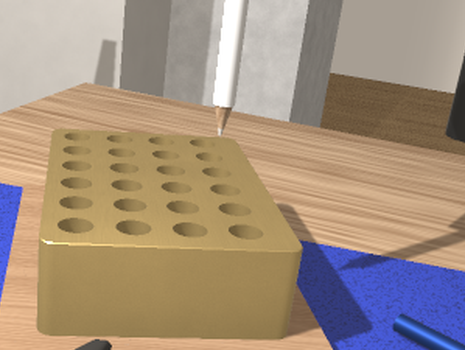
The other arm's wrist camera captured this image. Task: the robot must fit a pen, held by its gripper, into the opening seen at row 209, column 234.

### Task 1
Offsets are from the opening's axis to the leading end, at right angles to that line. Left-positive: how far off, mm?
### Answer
11.4 mm

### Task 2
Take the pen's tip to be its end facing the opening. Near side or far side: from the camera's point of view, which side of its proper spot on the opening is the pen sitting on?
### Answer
Near side

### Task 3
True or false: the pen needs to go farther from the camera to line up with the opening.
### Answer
True

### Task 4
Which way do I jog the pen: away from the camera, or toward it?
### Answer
away
